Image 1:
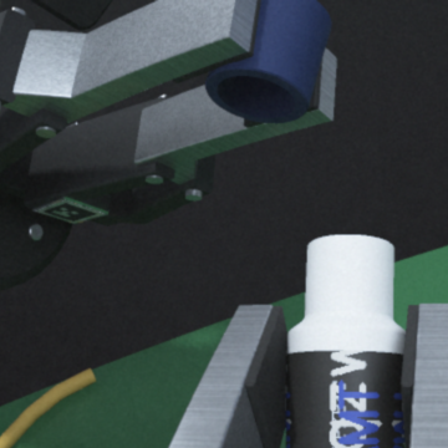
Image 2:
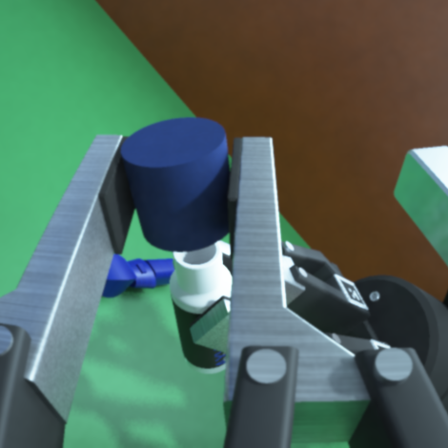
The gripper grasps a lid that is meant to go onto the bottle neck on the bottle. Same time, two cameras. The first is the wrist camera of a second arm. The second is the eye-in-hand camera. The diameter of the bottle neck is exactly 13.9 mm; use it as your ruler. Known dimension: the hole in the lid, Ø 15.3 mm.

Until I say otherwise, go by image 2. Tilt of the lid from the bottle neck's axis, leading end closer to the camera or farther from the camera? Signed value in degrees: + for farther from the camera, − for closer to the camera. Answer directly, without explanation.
-8
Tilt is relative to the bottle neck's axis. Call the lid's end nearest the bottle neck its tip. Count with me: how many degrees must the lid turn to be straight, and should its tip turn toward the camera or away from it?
8 degrees, away from the camera.
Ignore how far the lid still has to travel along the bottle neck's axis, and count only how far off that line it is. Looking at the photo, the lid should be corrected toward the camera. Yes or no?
No
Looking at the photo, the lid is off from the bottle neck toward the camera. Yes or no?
Yes
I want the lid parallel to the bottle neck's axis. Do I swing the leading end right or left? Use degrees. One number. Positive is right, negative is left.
-4
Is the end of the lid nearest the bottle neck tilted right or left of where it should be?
right
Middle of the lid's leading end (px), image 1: x=255, y=98
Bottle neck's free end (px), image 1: x=351, y=246
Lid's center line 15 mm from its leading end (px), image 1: x=276, y=35
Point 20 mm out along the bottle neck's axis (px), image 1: x=355, y=134
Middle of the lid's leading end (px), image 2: x=189, y=222
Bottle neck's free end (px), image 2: x=196, y=250
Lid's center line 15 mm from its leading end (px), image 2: x=176, y=160
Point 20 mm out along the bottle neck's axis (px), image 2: x=191, y=197
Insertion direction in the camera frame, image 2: [-0.02, 0.79, 0.62]
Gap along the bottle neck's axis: 30.7 mm
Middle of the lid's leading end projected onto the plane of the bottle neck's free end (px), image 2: x=199, y=307
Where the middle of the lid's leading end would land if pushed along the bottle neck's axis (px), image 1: x=240, y=255
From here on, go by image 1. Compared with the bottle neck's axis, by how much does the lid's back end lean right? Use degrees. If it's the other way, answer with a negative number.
+9
